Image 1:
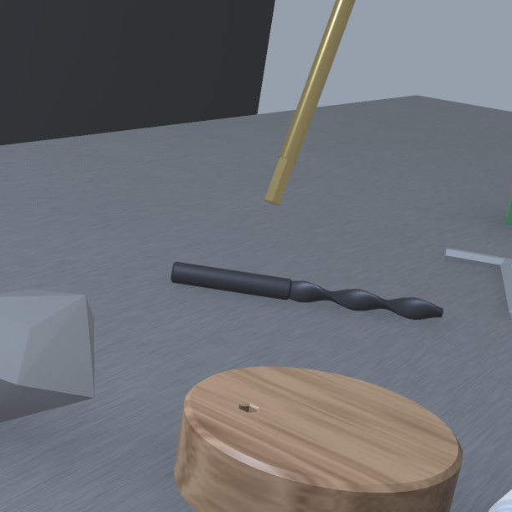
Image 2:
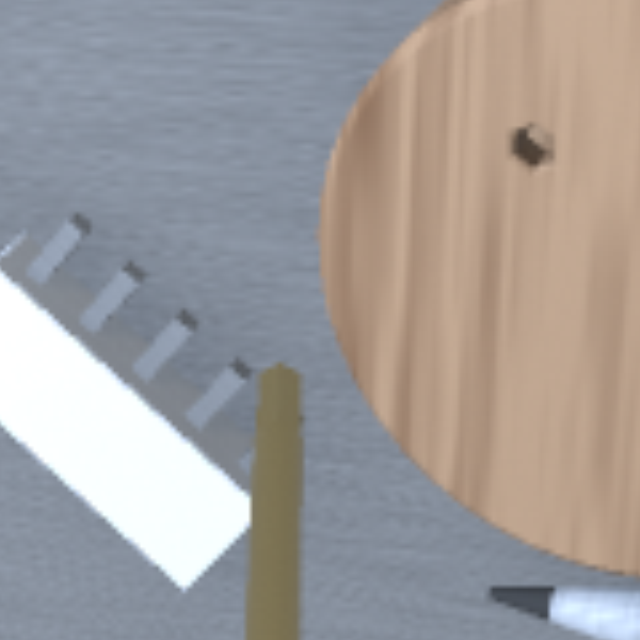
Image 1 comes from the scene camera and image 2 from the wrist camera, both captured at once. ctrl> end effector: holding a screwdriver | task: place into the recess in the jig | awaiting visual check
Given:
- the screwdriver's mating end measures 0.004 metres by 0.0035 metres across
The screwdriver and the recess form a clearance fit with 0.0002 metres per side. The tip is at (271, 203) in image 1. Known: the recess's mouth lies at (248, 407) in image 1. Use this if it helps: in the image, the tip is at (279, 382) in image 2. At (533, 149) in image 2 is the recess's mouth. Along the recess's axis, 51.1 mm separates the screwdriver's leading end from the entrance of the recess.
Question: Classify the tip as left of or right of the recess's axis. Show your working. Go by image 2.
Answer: Tip at (279, 382), recess at (533, 149)
Gap along the axis ≈ 51.1 mm
Pushed straight in, it lands at (479, 143)
Its miss has a component of 54.9 px left
Scale that way ≈ 10.06 px/mm
Offset = 54.9 / 10.06 = 5.5 mm
Answer: left
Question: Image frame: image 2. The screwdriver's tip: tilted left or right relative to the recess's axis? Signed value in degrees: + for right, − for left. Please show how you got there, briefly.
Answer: Tip at (279, 382)
30 mm back along its center line: (274, 578)
If it were straight, that would be at (126, 566)
The difference has a component of 139.8 px right
At about 12.83 px/mm, that's 139.8 / 12.83 = 10.9 mm
Its rear end leans asin(10.9 / 30) = 21° that way, so its tip points left
Answer: -21
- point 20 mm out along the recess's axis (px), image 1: (262, 330)
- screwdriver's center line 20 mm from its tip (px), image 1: (303, 116)
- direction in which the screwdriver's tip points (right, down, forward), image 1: [-0.33, 0.94, 0.06]
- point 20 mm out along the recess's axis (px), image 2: (465, 234)
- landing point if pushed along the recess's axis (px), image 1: (236, 414)
